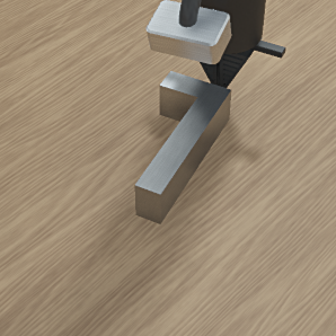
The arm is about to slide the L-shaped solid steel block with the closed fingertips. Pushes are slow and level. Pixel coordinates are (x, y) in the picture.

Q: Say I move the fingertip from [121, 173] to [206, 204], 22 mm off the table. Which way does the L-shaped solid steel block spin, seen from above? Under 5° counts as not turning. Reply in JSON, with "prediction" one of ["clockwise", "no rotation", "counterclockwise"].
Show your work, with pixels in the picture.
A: In the picture, it goes mostly right.
The center of mass is at [185, 138]. Projected to the push's height, it's at [185, 133].
The push's line passes below the center of mass.
Pushing right, below the center of mass, turns it counterclockwise.
Answer: {"prediction": "counterclockwise"}
